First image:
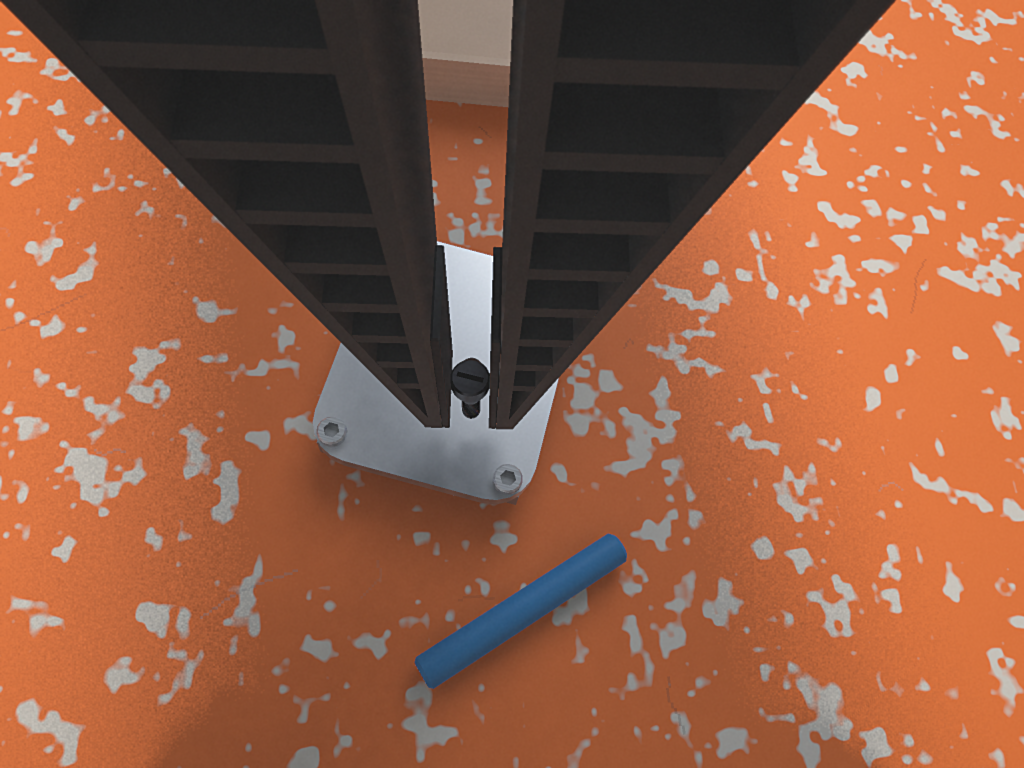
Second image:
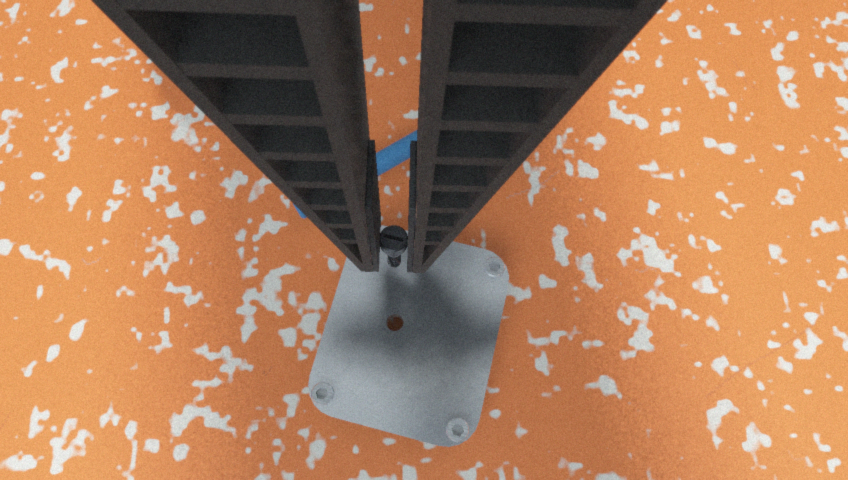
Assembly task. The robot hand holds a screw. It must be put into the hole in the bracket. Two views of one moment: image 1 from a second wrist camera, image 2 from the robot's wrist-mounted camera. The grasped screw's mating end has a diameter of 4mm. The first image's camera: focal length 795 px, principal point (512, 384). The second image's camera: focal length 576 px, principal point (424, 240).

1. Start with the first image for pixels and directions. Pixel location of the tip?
(471, 410)
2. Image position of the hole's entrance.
(471, 367)
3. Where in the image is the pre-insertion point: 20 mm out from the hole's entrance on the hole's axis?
(476, 329)
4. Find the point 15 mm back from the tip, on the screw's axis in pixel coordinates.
(470, 385)
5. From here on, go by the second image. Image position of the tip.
(394, 261)
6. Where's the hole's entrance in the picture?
(394, 322)
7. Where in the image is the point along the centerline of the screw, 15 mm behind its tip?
(393, 243)
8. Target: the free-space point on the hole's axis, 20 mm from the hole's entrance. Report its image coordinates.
(390, 308)
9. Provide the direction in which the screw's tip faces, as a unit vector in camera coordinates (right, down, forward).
[-0.04, 0.36, 0.93]
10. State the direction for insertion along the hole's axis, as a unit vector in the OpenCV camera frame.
[0.02, 0.33, 0.94]
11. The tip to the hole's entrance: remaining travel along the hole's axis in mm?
12.5 mm
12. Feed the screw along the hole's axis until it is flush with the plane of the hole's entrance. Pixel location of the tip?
(396, 273)
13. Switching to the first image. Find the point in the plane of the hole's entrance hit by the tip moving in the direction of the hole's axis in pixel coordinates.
(468, 430)
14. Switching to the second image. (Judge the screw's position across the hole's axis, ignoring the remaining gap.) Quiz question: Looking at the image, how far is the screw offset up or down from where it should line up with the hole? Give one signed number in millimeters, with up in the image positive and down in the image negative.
+15.6 mm
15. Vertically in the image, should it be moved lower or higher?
Lower
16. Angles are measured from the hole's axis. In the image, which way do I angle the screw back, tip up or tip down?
Tip up
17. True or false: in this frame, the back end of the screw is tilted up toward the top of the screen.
True
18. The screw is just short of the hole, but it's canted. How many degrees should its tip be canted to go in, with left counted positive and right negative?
-3.1°
